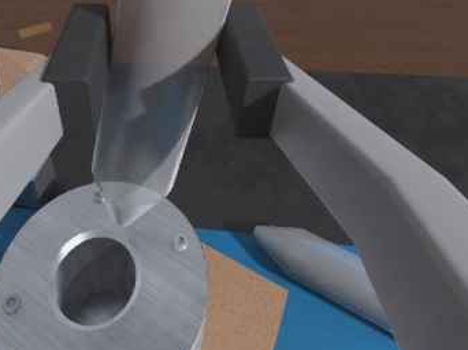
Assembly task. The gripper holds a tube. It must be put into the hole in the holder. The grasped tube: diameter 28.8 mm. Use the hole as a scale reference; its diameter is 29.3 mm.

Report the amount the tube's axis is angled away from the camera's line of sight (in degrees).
36.3
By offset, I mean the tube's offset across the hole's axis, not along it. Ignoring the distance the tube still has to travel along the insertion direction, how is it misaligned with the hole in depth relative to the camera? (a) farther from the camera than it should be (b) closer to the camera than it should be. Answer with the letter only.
a
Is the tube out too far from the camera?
Yes
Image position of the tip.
(122, 217)
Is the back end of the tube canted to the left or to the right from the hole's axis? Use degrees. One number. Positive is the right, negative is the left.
12.0
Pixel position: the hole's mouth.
(95, 274)
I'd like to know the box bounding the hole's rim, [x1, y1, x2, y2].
[53, 234, 136, 322]
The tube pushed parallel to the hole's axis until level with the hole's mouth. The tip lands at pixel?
(123, 232)
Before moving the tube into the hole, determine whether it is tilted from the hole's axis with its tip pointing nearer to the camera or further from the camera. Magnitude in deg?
1.6 degrees nearer
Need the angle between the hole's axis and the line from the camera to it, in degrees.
26.1
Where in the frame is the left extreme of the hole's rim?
(53, 285)
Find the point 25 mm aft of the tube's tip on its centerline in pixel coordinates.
(133, 171)
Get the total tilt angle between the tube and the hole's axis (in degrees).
12.1
